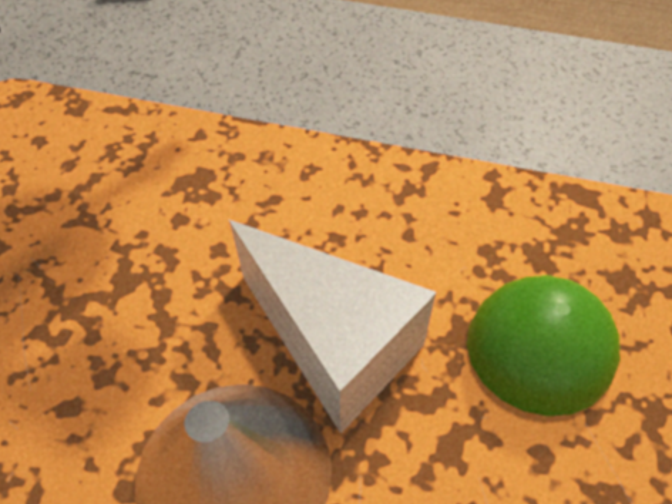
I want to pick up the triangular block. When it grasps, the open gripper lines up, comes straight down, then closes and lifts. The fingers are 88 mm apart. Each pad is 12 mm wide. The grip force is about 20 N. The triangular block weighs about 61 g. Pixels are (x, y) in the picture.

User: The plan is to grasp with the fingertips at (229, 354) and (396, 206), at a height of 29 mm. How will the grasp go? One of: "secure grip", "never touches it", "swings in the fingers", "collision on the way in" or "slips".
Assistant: secure grip
